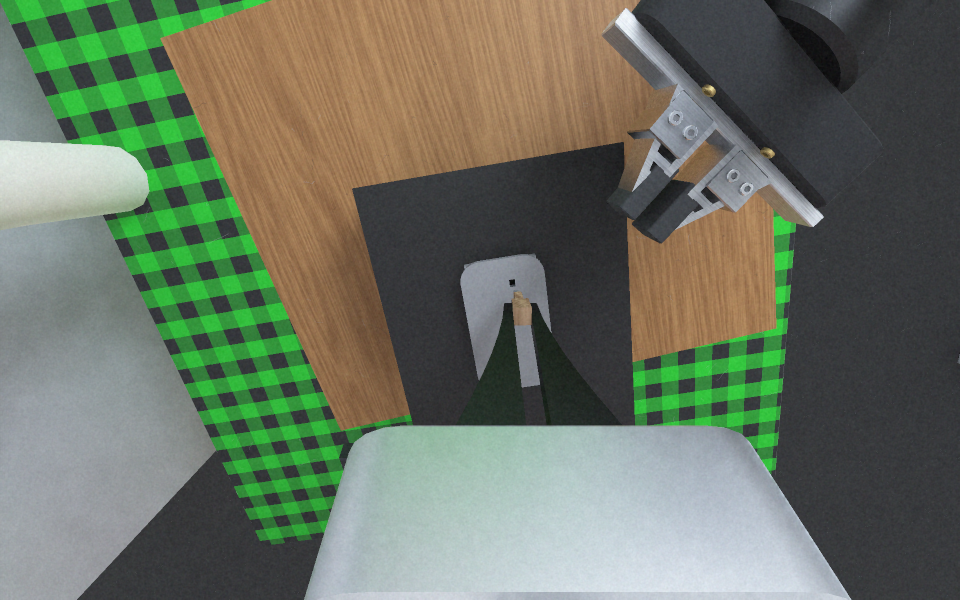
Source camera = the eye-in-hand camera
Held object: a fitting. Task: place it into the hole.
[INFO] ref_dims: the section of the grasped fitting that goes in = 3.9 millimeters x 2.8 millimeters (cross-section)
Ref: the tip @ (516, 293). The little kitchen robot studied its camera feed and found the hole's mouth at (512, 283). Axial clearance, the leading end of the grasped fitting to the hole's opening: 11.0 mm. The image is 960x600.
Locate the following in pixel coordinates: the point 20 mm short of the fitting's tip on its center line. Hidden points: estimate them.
(519, 305)
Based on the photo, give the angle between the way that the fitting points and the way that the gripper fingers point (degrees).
17 degrees
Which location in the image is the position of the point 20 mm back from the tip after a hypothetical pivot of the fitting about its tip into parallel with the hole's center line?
(519, 305)
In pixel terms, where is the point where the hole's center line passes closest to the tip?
(513, 288)
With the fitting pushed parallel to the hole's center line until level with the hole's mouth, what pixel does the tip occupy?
(514, 287)
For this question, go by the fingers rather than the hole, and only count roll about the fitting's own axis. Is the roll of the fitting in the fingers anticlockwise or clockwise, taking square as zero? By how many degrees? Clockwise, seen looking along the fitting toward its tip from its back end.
Hard to tell from this view: somewhere between 23 degrees clockwise and 14 degrees anticlockwise. A closer look or another angle would help.
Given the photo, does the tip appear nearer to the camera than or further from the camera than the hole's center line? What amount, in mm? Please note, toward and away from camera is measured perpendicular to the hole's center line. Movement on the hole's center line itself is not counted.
Further, 3.0 mm
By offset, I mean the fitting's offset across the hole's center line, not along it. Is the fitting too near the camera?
No
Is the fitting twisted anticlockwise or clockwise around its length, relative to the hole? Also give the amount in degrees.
Can't tell exactly from this view: somewhere between 30 degrees clockwise and 7 degrees anticlockwise. I'd look again from closer, or from another side.
